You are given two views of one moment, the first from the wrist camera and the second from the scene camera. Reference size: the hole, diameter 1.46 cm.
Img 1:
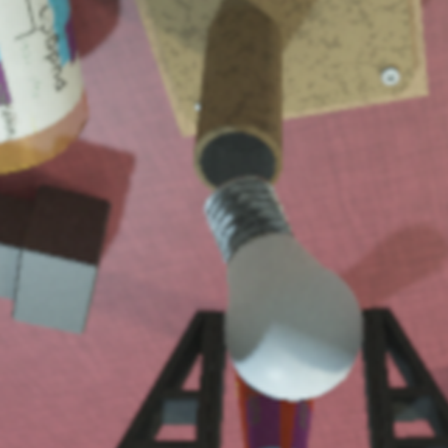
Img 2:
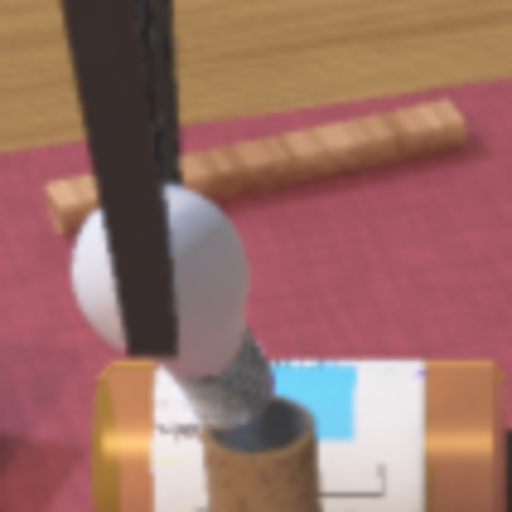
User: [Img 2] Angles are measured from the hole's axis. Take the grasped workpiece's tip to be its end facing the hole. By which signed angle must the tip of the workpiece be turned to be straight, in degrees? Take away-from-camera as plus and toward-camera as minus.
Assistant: -20°

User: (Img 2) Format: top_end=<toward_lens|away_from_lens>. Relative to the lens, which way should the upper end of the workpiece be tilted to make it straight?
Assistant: top_end=away_from_lens

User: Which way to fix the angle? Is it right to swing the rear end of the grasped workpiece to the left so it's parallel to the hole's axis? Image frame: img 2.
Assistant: no

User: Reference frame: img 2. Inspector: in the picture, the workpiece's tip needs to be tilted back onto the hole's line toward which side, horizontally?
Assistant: Left
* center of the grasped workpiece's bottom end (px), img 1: [238, 199]
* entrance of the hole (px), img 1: [237, 164]
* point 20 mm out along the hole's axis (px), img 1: [234, 234]
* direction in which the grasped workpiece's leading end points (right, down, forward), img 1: [-0.36, -0.85, 0.38]
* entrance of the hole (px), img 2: [258, 424]
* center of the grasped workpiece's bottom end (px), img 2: [231, 390]
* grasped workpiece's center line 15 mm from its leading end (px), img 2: [196, 332]
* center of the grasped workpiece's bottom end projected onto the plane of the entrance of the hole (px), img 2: [234, 425]
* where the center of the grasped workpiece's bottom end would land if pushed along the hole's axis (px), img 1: [239, 179]

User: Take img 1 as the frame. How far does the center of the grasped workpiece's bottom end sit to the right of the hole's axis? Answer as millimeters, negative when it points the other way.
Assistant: 0.4
